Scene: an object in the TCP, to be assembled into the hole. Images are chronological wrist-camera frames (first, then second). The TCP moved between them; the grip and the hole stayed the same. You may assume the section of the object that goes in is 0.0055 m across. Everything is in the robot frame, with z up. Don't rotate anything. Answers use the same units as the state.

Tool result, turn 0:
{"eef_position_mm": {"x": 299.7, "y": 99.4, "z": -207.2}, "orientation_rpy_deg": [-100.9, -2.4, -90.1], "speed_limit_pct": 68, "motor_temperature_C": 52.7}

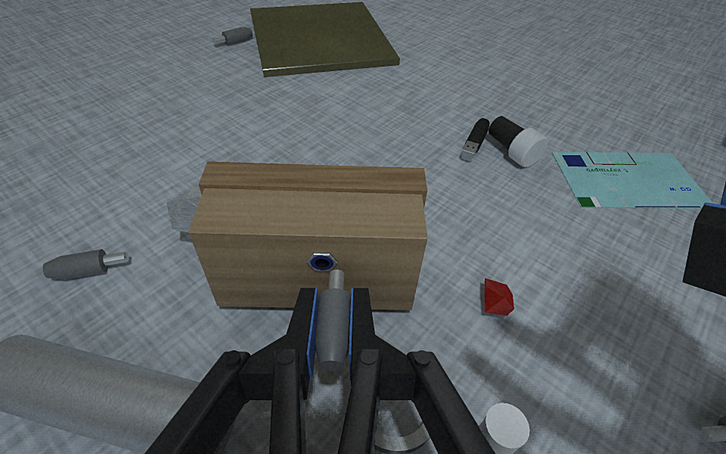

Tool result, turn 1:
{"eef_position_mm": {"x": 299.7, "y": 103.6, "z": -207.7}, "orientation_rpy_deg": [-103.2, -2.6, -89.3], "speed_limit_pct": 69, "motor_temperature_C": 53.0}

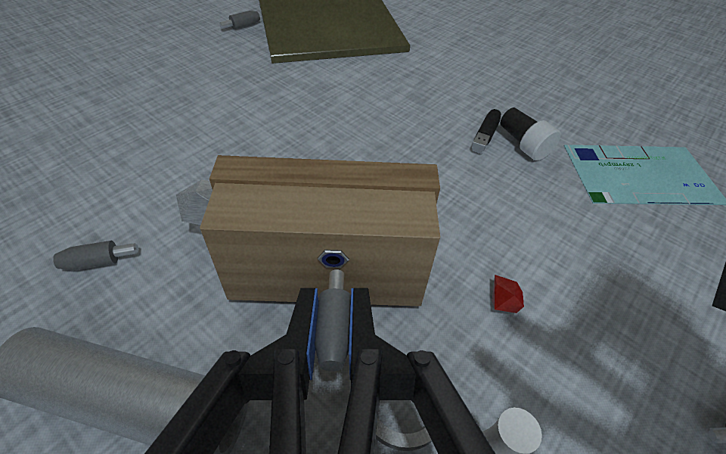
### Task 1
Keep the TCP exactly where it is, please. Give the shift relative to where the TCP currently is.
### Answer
{"x": 0.0, "y": 0.0, "z": 0.0}
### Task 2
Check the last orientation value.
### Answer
[-103.2, -2.6, -89.3]
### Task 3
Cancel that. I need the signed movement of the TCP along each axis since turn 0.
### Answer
{"x": 0.0, "y": 4.2, "z": -0.5}
